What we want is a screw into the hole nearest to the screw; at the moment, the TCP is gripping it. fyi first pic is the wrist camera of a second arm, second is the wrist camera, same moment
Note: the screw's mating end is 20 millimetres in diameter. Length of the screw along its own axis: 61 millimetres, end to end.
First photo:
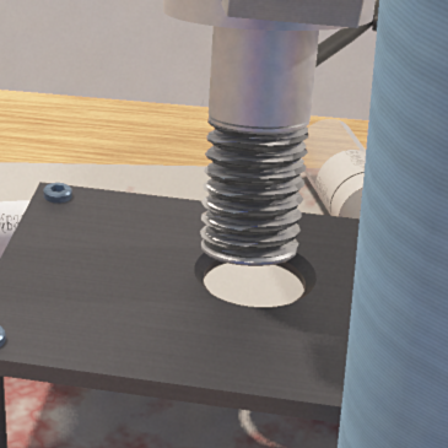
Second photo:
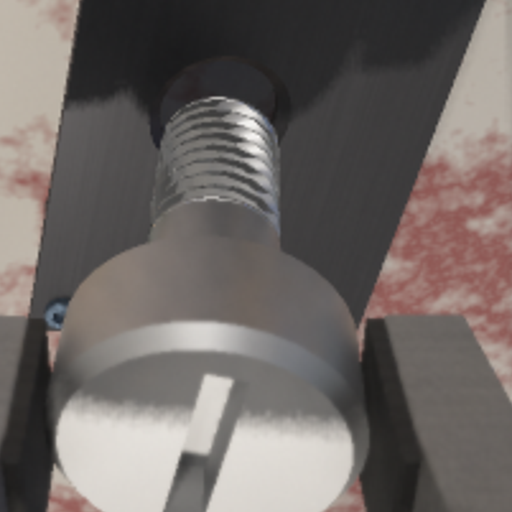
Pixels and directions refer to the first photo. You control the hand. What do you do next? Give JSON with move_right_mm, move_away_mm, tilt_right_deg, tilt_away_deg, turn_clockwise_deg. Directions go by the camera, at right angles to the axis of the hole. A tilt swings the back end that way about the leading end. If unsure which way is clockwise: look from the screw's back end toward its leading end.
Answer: {"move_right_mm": 1.9, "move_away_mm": -0.7, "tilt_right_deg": 2, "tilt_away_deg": -12, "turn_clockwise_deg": 0}
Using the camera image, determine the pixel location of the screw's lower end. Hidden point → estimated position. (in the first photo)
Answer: [248, 250]
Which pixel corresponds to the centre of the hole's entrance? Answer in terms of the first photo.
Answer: [255, 272]
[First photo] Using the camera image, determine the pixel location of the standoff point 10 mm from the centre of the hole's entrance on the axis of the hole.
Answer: [260, 229]
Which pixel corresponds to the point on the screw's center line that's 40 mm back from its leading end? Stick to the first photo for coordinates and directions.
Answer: [264, 43]
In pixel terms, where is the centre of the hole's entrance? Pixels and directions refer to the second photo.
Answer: [221, 118]
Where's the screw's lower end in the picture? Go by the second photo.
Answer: [219, 142]
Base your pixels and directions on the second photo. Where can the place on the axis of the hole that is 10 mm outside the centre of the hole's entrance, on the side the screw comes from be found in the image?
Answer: [231, 152]
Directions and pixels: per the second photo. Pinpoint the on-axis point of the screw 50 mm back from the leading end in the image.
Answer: [207, 378]
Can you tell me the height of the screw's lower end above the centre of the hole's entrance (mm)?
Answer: 4.5 mm
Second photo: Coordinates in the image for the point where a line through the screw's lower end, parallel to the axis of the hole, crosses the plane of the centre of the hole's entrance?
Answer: [214, 127]
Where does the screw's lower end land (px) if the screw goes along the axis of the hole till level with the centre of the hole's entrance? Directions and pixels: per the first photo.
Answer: [246, 269]
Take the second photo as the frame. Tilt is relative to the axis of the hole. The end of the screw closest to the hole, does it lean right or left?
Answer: It leans right.
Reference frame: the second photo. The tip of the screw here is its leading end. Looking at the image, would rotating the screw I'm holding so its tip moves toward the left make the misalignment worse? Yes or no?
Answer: No
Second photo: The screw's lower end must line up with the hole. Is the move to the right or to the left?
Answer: right
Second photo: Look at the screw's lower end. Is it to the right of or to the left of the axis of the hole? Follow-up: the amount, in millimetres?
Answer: left, 1.5 mm
